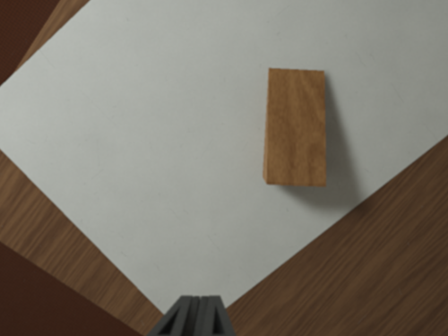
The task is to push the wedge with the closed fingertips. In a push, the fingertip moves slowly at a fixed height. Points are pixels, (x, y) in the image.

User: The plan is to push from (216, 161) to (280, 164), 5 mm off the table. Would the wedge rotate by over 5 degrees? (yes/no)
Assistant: yes

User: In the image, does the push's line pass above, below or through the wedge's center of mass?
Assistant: Below it

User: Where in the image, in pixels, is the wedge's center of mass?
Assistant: (293, 141)
